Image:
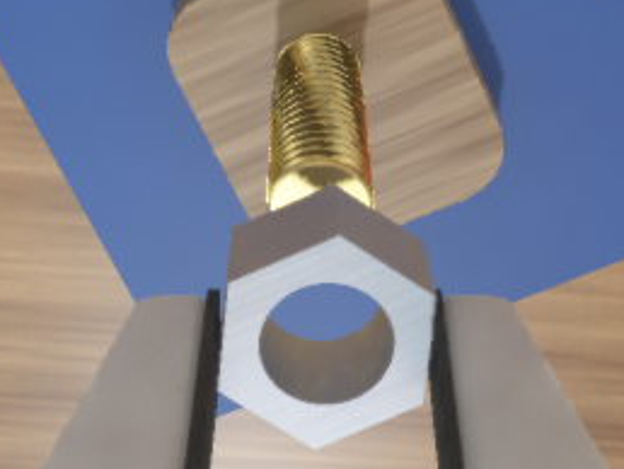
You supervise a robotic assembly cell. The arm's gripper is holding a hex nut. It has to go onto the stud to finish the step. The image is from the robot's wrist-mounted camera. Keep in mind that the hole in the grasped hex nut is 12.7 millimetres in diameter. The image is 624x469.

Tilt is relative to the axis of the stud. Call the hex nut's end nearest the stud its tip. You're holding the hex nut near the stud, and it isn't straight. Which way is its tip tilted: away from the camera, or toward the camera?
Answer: away
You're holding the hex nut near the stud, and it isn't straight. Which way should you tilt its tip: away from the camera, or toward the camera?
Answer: toward
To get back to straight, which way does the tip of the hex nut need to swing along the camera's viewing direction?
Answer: Toward the camera
